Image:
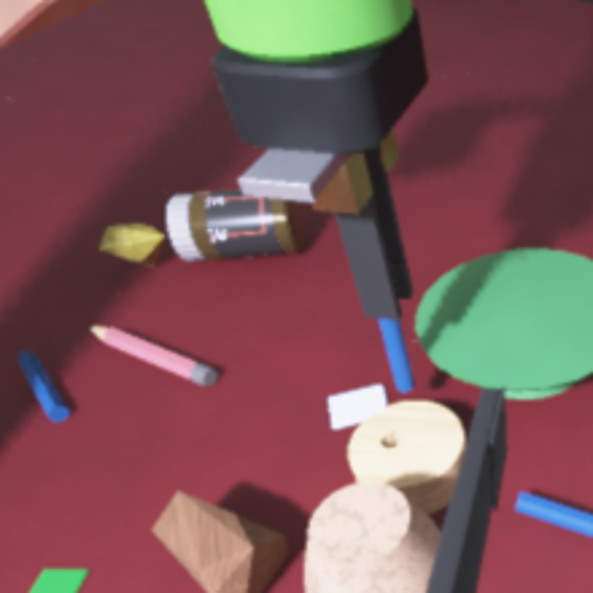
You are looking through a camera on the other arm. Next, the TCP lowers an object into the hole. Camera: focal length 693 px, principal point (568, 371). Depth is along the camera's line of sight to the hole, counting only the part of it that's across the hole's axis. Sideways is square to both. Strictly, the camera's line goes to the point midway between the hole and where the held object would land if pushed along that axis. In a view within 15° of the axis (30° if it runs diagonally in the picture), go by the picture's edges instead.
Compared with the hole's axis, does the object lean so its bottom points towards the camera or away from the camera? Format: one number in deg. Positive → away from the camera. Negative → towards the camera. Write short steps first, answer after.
Bottom at (405, 385)
30 mm back along its center line: (393, 337)
If it were straight, that would be at (393, 339)
The difference has a component of 1.5 px away from the camera
At about 1.4 px/mm, that's 1.5 / 1.4 = 1.1 mm
Its back end leans asin(1.1 / 30) = 2° that way, so its bottom points towards the camera
So: -2
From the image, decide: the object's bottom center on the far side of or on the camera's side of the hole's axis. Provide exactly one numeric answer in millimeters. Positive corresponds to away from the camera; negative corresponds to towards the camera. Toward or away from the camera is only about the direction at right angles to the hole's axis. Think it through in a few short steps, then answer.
Bottom at (405, 385), hole at (390, 440)
Gap along the axis ≈ 1.9 mm
Pushed straight in, it lands at (406, 388)
Its miss has a component of 46.2 px away from the camera
Scale that way ≈ 1.51 px/mm
Offset = 46.2 / 1.51 = 30.6 mm
So: 30.6
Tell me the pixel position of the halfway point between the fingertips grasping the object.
(390, 305)
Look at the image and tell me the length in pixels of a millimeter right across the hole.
2.3
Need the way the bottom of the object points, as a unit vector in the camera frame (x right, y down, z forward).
[0.03, 0.74, 0.67]
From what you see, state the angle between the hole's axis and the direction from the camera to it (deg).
43
